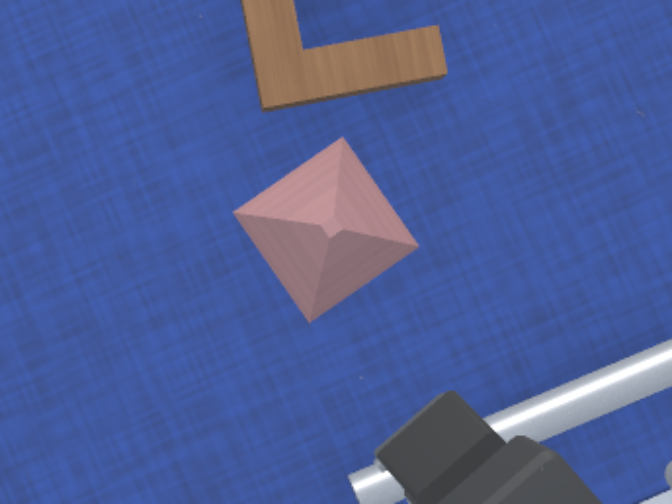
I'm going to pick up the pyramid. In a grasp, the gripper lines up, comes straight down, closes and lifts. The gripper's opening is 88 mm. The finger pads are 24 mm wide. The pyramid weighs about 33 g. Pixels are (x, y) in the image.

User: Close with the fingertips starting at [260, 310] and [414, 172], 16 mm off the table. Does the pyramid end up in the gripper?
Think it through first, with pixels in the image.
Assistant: Way in: clear.
The fingers overlap it by 12 mm from their tips.
They meet a corner or a slope.
That's too steep for friction to hold.
Answer: No.
